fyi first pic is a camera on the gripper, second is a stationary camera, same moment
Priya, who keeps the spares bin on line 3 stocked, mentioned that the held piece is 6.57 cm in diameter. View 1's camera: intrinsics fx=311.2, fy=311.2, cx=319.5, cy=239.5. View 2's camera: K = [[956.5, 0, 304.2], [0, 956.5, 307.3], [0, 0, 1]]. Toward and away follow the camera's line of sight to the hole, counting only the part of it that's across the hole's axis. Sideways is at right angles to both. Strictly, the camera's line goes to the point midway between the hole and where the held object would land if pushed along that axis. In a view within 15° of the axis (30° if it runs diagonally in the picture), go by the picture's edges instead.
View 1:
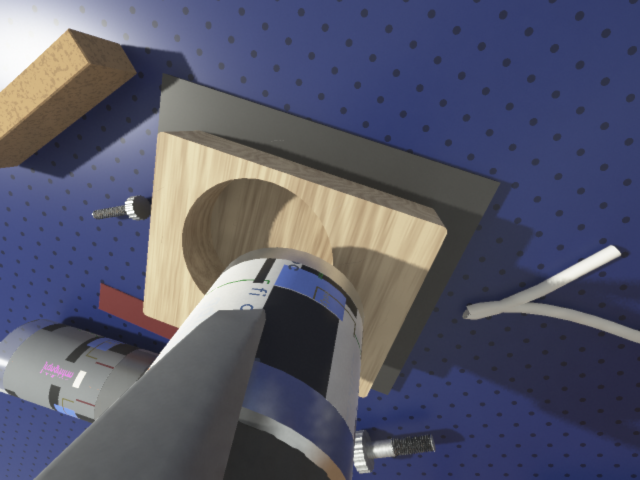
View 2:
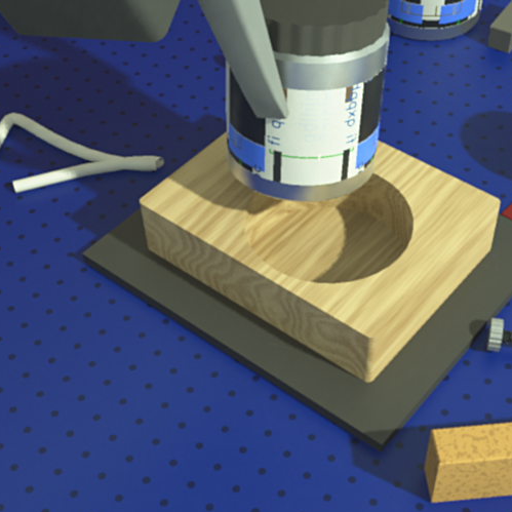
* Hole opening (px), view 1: [254, 257]
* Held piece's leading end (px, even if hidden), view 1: [289, 308]
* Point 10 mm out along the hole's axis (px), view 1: [246, 266]
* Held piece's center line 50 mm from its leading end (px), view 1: [247, 419]
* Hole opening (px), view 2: [328, 220]
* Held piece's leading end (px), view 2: [300, 162]
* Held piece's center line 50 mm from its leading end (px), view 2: [306, 59]
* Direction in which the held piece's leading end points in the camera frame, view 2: [-0.05, 0.75, 0.66]
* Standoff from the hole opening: 12.9 mm
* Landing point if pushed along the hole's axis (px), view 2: [300, 183]
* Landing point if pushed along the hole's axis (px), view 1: [296, 294]

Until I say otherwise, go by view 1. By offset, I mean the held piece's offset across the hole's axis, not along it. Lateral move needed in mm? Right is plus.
-26.4 mm

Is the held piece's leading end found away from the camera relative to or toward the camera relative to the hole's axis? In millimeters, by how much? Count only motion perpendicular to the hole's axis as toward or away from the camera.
Away, 3.7 mm

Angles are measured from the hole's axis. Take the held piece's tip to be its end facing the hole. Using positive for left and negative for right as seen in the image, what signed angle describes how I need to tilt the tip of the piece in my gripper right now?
-5.1°

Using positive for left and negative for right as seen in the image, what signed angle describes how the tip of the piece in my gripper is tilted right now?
5.1°

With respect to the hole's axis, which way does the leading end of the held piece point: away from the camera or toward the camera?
Toward

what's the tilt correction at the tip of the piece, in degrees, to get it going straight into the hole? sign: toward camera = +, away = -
-7.4°
